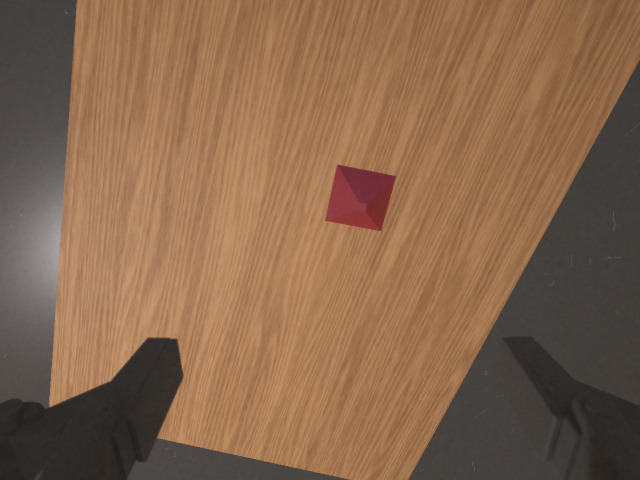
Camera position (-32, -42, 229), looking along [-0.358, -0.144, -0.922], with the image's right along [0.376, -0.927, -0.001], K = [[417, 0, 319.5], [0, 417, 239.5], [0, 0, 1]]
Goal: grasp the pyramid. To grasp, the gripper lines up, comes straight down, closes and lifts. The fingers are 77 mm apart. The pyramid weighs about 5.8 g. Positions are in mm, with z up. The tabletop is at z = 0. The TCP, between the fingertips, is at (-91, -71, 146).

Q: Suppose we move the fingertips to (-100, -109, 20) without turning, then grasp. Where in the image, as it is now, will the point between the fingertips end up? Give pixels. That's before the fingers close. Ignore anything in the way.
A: (386, 241)

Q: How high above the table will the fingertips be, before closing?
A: 20 mm

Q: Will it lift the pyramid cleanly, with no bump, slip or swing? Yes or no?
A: No
